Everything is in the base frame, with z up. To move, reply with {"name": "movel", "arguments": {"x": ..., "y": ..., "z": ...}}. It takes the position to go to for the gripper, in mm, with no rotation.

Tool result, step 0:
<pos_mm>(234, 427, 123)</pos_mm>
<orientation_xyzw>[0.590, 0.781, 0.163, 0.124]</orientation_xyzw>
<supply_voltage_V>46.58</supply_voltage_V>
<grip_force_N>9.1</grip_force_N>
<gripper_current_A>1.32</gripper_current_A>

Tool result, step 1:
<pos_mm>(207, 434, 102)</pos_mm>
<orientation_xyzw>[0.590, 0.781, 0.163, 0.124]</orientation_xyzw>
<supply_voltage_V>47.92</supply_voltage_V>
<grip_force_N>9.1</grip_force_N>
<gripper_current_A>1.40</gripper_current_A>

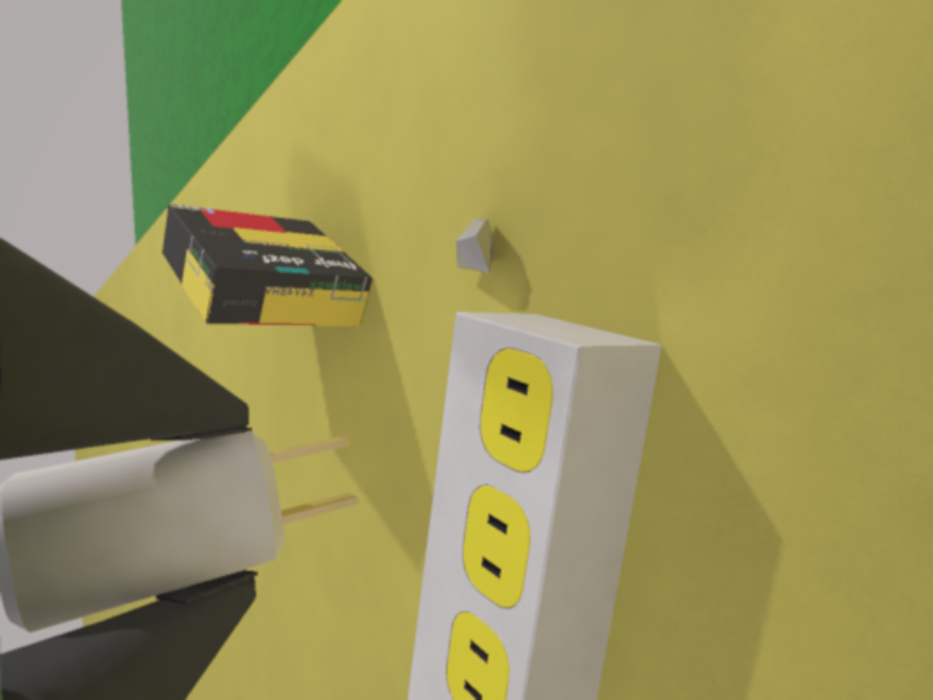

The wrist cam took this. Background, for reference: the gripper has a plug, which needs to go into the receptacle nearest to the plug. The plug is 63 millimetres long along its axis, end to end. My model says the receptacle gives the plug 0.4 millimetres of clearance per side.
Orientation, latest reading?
[0.590, 0.781, 0.163, 0.124]

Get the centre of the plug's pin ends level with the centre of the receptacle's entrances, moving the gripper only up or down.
{"name": "movel", "arguments": {"x": 207, "y": 434, "z": 56}}
